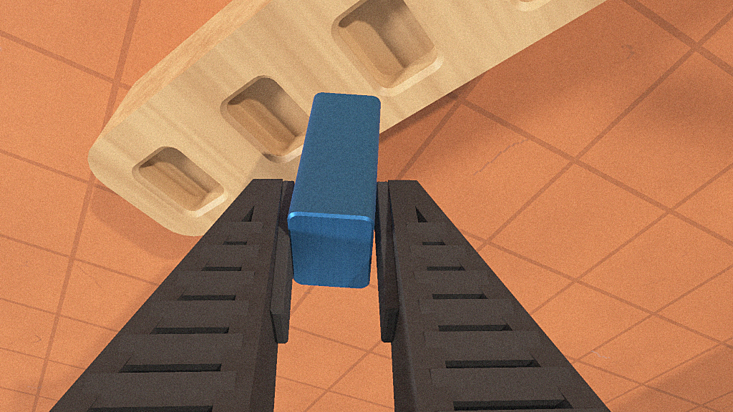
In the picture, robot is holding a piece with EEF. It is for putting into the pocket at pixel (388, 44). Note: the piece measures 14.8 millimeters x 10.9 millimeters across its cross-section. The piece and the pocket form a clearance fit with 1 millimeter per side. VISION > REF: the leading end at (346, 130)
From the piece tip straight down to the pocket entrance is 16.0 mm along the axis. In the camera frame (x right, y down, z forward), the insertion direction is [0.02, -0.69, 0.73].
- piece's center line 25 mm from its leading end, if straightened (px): (337, 238)
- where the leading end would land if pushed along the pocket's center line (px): (350, 82)
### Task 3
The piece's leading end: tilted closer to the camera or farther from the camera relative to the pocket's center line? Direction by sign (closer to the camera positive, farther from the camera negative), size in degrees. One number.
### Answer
1
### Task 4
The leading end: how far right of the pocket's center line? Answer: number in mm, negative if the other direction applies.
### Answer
-7
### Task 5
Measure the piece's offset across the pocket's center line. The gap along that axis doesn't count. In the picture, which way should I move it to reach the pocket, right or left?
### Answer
right
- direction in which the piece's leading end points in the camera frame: [0.05, -0.70, 0.71]
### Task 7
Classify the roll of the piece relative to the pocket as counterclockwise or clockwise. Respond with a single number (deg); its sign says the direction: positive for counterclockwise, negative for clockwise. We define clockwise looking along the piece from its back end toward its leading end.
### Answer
-39
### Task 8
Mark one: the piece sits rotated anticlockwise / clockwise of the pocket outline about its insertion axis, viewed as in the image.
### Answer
clockwise
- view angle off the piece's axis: 37°
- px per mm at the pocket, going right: 5.5
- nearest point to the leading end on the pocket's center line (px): (389, 91)
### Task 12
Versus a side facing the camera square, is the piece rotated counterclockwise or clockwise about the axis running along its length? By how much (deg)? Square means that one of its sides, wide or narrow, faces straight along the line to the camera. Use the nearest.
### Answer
counterclockwise, 5°
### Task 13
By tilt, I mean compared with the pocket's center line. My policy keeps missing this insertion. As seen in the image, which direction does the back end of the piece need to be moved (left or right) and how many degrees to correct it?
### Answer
Right, 2 degrees
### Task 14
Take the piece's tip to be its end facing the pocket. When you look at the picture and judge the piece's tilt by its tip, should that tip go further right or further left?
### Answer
The tip should go further left.
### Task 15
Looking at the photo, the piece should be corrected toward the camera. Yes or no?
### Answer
Yes
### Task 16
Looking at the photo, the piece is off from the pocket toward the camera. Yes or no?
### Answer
No
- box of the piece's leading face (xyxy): [313, 90, 381, 165]
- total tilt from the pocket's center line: 2°
